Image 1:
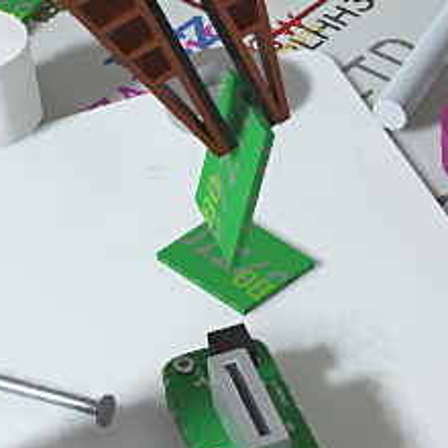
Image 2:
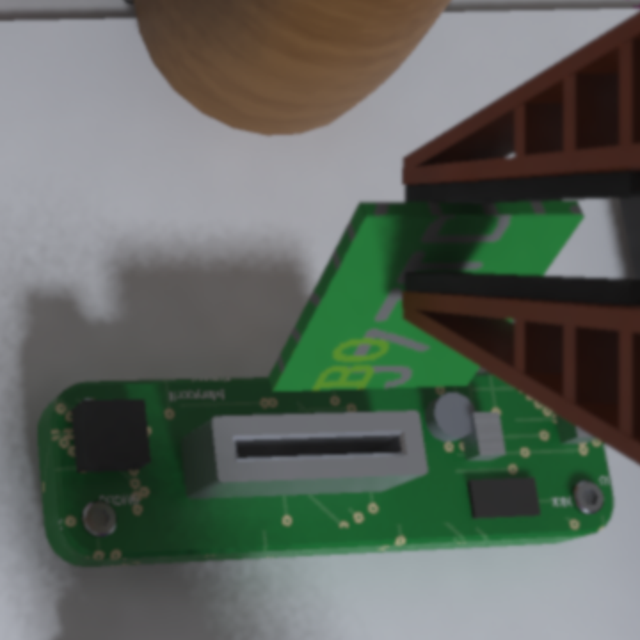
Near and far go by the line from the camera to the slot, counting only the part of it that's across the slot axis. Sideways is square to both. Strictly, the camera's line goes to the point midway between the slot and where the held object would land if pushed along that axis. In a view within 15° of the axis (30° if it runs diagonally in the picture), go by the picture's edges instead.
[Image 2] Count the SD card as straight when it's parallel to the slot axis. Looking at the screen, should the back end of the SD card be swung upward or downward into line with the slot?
downward
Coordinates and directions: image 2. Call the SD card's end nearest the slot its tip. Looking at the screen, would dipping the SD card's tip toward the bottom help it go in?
No
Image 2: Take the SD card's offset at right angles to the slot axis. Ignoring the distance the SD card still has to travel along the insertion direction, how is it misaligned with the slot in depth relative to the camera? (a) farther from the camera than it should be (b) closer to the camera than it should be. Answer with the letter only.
b
